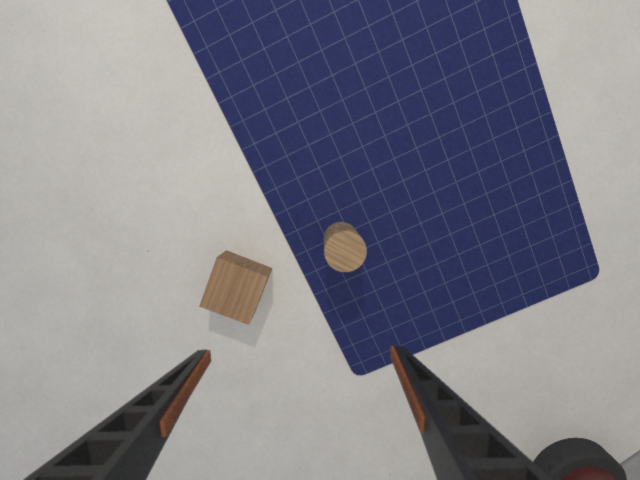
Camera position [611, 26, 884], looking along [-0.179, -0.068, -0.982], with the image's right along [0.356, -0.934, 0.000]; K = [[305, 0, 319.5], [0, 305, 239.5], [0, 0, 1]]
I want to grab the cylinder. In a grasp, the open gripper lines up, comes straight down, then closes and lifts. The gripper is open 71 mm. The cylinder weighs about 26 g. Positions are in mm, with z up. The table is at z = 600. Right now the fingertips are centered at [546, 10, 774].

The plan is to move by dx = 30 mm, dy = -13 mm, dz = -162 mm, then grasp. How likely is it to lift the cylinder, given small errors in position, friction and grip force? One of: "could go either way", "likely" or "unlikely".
could go either way
